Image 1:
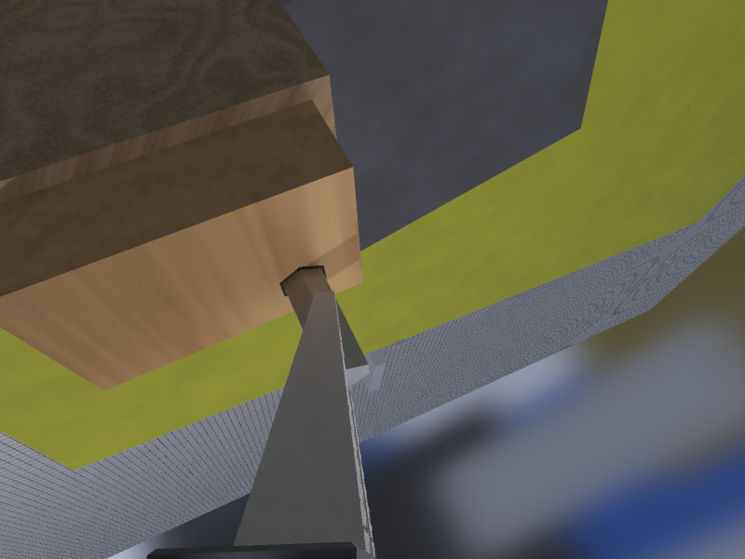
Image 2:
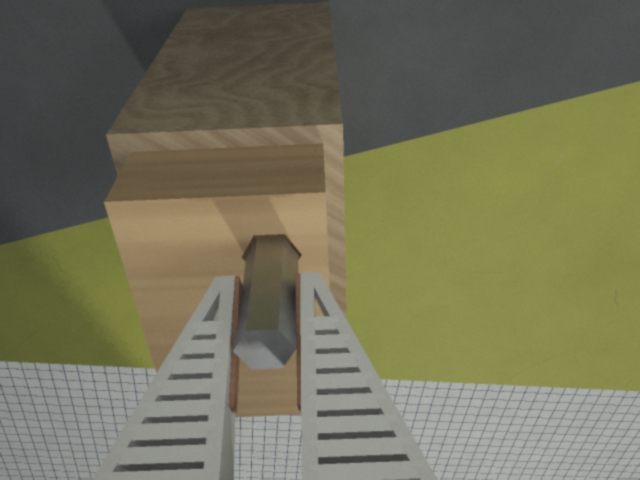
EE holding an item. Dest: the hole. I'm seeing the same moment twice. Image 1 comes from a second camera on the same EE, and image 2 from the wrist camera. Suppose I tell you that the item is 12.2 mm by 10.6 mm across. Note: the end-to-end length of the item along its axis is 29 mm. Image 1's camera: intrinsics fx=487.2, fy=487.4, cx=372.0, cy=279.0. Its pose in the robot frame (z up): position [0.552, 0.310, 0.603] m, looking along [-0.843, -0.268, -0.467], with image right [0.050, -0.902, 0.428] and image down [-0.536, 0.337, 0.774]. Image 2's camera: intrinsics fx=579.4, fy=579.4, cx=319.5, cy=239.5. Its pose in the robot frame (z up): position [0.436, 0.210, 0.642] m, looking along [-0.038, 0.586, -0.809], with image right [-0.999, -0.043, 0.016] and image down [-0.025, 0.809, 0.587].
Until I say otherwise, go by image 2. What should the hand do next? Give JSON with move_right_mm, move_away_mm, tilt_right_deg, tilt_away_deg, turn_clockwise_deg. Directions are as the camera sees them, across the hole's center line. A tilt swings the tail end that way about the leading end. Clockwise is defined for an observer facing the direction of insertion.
{"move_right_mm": -0.2, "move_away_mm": 0.0, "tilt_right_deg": 0, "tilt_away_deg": 0, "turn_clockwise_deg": 0}

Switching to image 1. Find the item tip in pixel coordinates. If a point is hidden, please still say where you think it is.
[303, 281]

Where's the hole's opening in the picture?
[303, 281]

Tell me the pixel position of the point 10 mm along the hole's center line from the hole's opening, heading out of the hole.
[318, 311]

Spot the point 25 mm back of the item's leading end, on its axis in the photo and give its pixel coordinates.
[341, 362]

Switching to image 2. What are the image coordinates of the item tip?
[272, 256]

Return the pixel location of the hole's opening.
[271, 256]

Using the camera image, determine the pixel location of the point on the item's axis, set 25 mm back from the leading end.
[266, 333]

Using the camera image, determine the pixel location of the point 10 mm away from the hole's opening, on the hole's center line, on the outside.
[269, 283]

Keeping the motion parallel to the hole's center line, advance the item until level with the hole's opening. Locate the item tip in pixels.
[272, 256]

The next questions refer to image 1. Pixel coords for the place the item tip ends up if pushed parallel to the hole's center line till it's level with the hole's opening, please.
[303, 281]
